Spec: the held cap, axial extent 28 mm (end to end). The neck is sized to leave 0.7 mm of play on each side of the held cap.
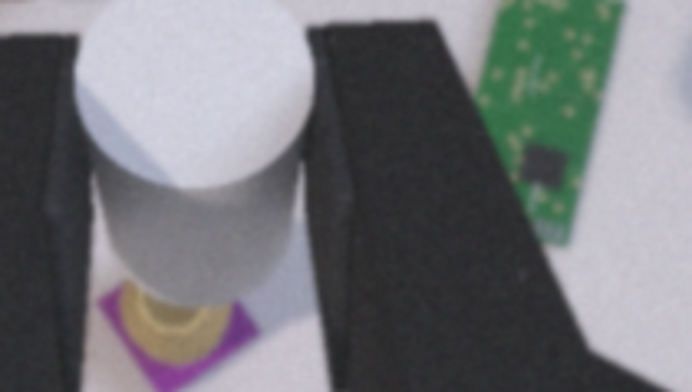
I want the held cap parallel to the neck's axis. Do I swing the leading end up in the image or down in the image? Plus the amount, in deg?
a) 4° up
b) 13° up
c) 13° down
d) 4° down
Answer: b
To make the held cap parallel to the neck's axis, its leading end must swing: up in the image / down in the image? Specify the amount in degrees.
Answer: up, 13°
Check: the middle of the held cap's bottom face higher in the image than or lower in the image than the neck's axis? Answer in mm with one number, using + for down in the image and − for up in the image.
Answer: -0.5
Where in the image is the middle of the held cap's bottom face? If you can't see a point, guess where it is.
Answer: (199,218)
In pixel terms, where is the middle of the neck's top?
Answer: (174,297)
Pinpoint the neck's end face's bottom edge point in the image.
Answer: (174,334)
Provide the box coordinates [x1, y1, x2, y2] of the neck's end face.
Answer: [136, 259, 211, 334]
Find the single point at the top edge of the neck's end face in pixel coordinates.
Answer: (174,259)
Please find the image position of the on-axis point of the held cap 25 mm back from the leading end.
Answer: (194,94)
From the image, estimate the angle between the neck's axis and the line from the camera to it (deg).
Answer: 4°
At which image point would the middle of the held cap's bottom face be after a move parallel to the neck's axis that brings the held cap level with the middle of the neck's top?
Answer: (197,293)
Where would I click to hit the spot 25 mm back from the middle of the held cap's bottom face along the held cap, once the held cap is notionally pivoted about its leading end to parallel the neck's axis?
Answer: (200,170)
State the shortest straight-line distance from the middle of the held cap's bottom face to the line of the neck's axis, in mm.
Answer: 3.4 mm
